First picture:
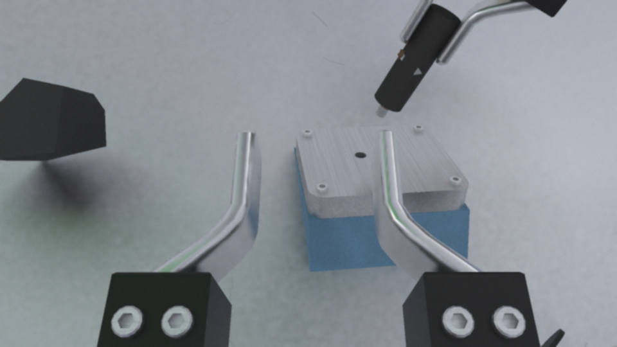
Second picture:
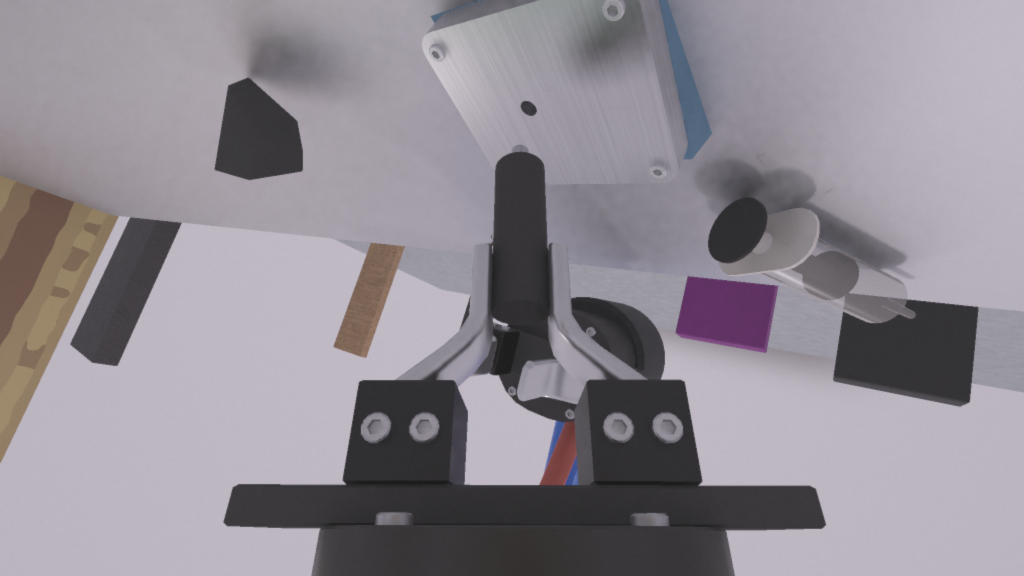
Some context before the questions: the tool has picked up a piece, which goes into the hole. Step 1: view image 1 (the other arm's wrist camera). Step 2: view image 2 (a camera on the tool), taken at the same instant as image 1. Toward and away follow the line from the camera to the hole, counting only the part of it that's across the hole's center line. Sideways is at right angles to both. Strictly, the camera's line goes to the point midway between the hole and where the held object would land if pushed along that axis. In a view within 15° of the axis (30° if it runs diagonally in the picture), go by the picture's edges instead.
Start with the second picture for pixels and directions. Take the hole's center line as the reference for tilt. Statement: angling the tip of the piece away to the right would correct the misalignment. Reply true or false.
true
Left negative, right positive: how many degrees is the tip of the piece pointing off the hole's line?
-22°
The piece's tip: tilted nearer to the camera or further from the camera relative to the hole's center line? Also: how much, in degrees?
further, 11°
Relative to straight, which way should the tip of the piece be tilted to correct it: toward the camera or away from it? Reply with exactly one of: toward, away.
toward
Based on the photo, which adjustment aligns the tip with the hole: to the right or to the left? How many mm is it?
left, 4.0 mm
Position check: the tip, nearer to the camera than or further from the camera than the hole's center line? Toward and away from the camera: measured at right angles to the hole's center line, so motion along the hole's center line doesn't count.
nearer
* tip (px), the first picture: [379, 114]
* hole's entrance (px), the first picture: [360, 155]
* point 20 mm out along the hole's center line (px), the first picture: [364, 112]
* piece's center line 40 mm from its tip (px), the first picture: [435, 30]
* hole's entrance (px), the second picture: [528, 108]
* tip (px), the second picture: [519, 150]
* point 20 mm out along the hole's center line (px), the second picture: [498, 156]
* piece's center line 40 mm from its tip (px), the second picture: [520, 284]
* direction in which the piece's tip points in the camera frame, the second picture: [0.00, -0.88, 0.48]
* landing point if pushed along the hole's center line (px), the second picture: [547, 104]
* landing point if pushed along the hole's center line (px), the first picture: [375, 153]
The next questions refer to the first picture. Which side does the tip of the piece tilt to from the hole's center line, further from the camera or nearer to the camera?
further
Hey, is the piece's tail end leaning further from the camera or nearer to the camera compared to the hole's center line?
nearer
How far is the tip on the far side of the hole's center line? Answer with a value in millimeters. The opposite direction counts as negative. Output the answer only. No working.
2.3
